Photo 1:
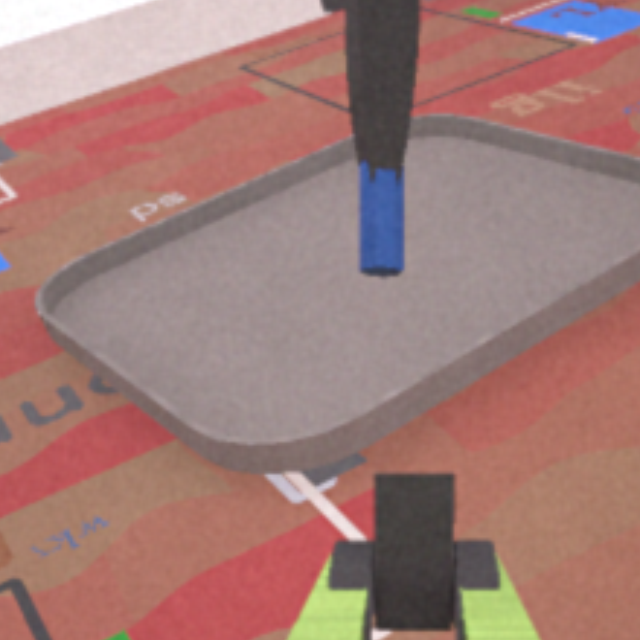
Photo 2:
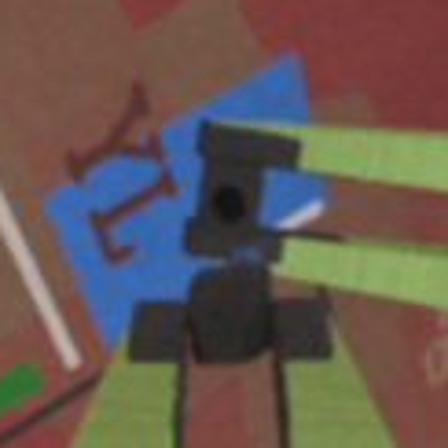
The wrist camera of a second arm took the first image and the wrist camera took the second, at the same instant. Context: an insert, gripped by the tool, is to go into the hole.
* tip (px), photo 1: [381, 272]
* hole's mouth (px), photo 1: [414, 473]
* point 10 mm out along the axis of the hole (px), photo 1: [414, 406]
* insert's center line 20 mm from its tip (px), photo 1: [381, 118]
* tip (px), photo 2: [244, 263]
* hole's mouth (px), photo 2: [228, 205]
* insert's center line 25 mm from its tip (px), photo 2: [235, 295]
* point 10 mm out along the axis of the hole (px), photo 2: [227, 213]
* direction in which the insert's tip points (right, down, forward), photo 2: [0.07, -0.37, 0.92]
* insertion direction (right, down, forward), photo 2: [0.03, -0.38, 0.92]
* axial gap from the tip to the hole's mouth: 28 mm
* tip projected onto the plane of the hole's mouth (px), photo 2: [244, 234]
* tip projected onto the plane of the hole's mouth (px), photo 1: [382, 473]

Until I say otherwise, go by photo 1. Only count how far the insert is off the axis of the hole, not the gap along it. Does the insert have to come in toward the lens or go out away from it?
out

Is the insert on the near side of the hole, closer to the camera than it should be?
Yes

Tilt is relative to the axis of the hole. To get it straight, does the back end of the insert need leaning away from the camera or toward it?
Toward the camera

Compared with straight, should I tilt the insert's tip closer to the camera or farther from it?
Farther from the camera.

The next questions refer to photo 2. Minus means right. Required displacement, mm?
3 mm

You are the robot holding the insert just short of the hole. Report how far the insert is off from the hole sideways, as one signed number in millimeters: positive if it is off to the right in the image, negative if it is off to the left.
+3 mm

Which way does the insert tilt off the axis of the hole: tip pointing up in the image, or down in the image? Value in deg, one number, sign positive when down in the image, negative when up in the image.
1

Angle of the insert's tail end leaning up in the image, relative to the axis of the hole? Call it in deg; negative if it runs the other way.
1
